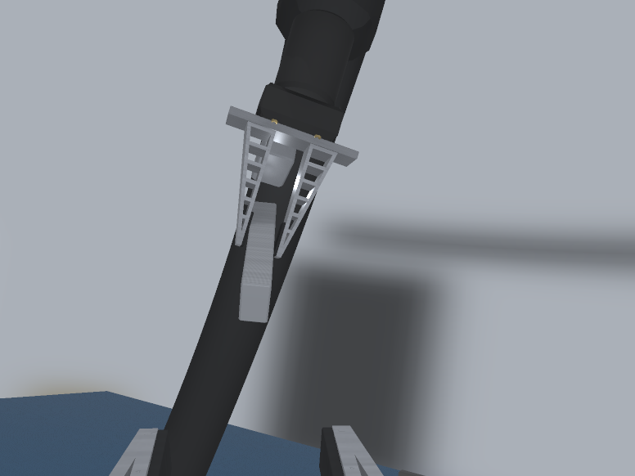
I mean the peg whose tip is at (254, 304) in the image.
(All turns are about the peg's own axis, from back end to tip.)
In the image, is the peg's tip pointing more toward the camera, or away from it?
toward
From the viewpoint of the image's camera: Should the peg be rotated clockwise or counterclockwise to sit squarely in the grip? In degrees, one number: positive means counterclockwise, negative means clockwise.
-14.1
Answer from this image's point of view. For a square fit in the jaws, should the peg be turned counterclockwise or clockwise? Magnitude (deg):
14.1° clockwise
